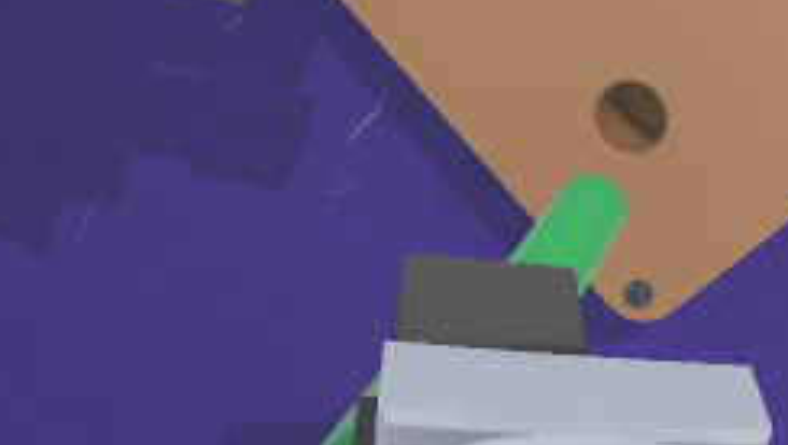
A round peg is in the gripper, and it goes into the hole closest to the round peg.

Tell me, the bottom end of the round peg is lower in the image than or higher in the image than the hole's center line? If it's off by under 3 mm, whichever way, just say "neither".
lower
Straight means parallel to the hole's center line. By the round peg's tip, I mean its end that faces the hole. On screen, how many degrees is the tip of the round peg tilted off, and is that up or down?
8.2°, up
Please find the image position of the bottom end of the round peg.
(592, 206)
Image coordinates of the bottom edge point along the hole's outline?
(628, 154)
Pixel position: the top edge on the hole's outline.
(630, 83)
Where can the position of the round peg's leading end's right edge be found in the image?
(626, 210)
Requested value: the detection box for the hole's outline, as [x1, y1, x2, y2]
[594, 83, 664, 154]
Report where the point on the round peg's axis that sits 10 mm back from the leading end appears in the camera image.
(572, 237)
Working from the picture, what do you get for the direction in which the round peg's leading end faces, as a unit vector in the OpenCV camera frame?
[0.35, -0.39, 0.86]
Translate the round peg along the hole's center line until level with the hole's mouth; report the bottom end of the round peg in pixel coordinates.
(614, 183)
